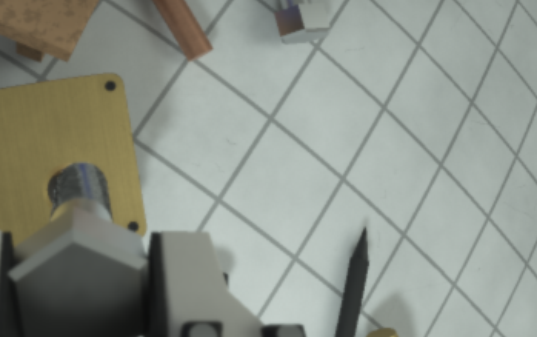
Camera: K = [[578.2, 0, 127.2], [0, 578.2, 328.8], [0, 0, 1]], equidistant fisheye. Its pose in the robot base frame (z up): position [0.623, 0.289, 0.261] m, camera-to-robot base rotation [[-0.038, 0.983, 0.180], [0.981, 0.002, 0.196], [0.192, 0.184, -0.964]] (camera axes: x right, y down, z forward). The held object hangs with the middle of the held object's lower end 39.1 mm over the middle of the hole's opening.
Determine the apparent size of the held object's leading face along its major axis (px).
47 px

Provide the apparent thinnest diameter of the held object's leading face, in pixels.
45 px

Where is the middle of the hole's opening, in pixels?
(69, 189)

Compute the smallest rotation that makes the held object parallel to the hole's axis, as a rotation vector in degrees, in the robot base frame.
[-6, -19, 0]

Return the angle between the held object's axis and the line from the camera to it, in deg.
16°

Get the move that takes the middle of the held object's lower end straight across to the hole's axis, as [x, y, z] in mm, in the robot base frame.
[-1.0, -0.1, 0.0]

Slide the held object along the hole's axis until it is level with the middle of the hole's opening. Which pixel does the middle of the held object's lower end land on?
(69, 192)

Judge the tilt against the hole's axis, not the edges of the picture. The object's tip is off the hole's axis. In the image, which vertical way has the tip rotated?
Up

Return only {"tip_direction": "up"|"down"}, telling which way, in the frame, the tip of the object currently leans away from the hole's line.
{"tip_direction": "up"}

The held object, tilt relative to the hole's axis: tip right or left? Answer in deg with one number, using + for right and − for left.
6

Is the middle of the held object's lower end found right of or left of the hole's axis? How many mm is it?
right, 0.1 mm

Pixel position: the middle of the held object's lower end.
(81, 185)

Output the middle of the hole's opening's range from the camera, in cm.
21.7 cm

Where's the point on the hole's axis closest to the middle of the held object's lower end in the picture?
(81, 182)

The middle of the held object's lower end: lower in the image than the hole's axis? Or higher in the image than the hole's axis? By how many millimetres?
lower, 1.0 mm

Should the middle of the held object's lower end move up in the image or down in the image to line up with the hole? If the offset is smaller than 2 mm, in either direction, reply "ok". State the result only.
ok

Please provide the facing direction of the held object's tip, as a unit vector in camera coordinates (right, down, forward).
[-0.07, -0.50, 0.86]
